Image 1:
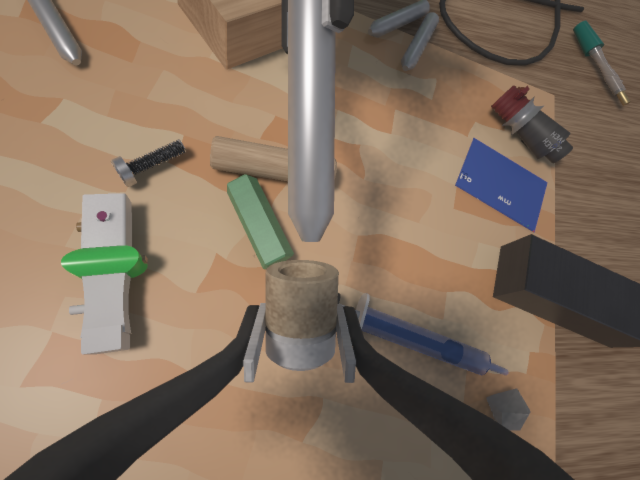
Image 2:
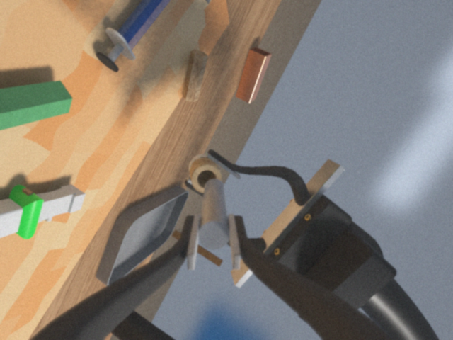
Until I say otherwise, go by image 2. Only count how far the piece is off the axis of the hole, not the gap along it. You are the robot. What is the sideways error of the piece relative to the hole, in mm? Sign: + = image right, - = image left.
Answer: +3.2 mm
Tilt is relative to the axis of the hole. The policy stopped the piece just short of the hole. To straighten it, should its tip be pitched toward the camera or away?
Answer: Its tip should be pitched toward the camera.
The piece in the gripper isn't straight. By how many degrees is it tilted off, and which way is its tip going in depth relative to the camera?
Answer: 8°, tip away from the camera
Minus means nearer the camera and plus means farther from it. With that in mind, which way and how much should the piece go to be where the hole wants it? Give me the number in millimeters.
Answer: -1.4 mm
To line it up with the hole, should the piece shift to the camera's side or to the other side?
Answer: the camera's side
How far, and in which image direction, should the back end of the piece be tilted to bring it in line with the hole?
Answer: 7° to the right
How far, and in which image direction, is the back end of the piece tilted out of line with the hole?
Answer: 7° to the left
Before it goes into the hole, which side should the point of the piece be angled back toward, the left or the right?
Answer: It should be angled back toward the left.
